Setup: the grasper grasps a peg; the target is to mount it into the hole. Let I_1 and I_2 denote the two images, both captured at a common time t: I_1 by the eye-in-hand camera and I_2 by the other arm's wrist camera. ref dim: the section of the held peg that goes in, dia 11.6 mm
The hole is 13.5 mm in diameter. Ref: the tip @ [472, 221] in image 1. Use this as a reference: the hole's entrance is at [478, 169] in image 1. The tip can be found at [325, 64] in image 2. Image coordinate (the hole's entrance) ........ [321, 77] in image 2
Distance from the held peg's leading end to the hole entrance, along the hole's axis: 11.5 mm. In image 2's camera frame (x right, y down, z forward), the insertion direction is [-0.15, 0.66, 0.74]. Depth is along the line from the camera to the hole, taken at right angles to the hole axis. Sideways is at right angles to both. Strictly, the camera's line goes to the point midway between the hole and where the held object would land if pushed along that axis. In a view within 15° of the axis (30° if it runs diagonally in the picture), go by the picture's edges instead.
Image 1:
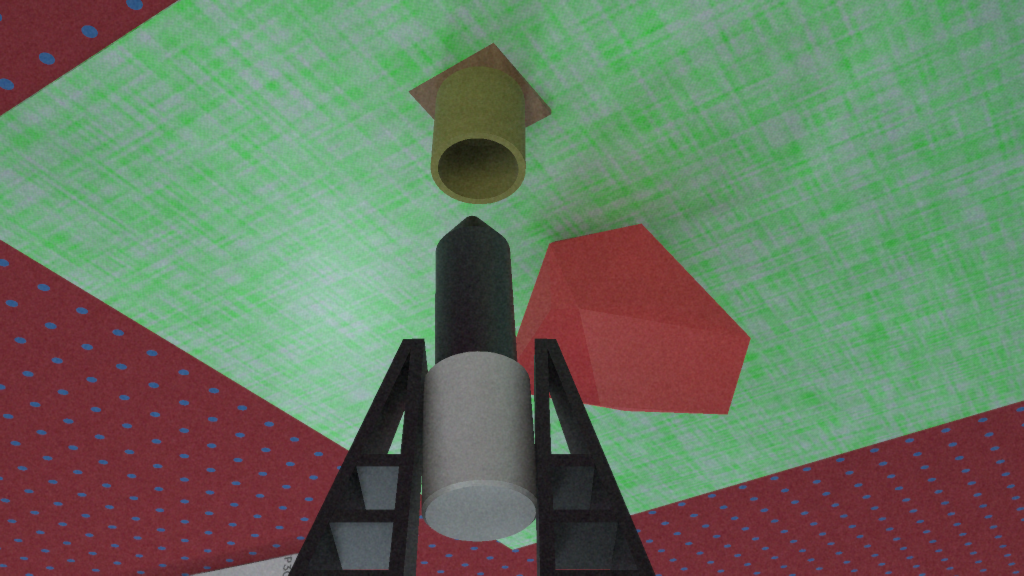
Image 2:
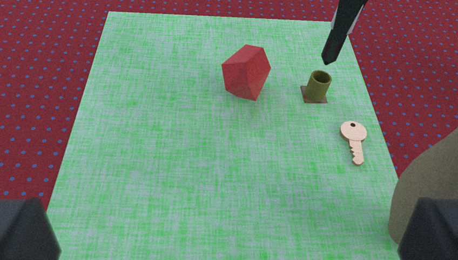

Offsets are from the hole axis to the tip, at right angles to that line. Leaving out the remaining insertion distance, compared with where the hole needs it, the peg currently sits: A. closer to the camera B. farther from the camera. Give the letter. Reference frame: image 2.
B

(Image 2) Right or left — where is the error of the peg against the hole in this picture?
Left

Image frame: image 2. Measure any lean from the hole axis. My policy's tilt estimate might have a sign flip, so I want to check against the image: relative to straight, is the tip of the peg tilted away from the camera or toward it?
The tip is tilted away from the camera.

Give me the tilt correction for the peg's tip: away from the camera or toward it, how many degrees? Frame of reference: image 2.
Toward the camera, 3°
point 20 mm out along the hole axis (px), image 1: [475, 256]
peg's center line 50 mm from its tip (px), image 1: [480, 497]
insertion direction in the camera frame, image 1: [0.00, -0.75, 0.66]
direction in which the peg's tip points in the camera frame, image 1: [-0.05, -0.74, 0.67]
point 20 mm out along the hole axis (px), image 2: [330, 55]
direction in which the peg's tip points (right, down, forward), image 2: [-0.13, 0.62, 0.77]
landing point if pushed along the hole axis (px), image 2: [320, 76]
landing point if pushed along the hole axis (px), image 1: [473, 173]

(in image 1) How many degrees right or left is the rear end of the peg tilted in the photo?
3° right.

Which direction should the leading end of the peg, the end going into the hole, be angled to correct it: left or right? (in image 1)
right

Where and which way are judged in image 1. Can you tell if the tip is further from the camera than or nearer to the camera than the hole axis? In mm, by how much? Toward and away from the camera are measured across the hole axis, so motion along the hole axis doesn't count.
further, 0.9 mm

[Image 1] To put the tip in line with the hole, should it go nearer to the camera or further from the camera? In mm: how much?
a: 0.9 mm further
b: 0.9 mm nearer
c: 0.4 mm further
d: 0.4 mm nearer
b
